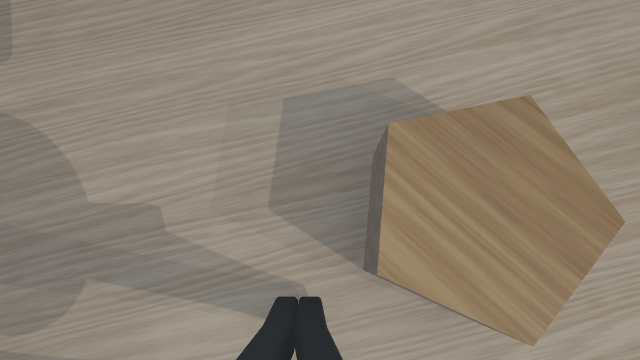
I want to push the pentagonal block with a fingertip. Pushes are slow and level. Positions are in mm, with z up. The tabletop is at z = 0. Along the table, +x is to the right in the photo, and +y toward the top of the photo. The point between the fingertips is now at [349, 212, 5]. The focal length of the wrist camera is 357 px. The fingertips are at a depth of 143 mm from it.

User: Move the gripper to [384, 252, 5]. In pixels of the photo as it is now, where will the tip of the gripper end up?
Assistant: [383, 210]

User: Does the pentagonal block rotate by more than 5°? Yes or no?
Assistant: Yes

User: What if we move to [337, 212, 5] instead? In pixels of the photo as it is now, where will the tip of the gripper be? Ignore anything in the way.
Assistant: [269, 311]

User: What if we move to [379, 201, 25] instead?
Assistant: [382, 352]
